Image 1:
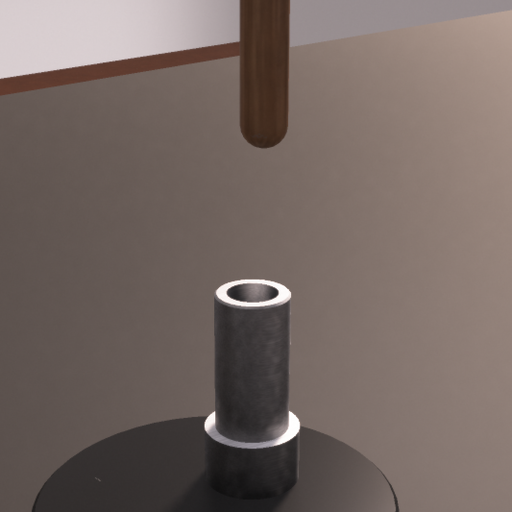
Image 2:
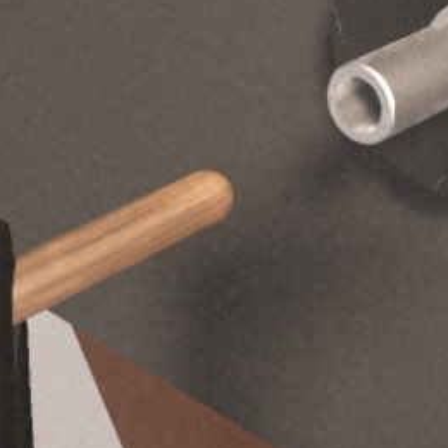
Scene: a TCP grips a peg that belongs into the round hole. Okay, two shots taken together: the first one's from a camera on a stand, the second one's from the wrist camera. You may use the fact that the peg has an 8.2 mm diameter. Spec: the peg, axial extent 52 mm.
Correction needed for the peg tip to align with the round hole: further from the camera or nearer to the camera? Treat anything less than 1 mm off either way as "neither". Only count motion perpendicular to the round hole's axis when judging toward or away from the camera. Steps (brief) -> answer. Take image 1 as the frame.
Image 1: tip at [263, 147], round hole at [252, 292]
Image 2: tip at [227, 187], round hole at [357, 105]
Let g be the gap along the axis, d the offset away from image 1's camera, and s the offset to the right in image 1
s ≈ 1.8 mm
In image 1 it looks 24.7 mm out along the axis: 0.93 g + 0.37 d = 24.7
In image 2 it looks 21.0 mm out along the axis: 0.74 g - 0.57 d - 0.35 s = 21.0
Solving: g = 27.5 mm, d = -2.3 mm
=> further
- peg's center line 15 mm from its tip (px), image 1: [264, 58]
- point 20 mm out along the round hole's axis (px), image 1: [253, 185]
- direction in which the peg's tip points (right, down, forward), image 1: [-0.01, 0.94, 0.34]
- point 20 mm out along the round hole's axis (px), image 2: [261, 150]
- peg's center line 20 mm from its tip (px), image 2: [114, 242]
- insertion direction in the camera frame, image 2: [0.85, -0.41, 0.32]
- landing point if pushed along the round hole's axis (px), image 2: [360, 122]
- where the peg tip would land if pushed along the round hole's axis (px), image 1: [262, 297]
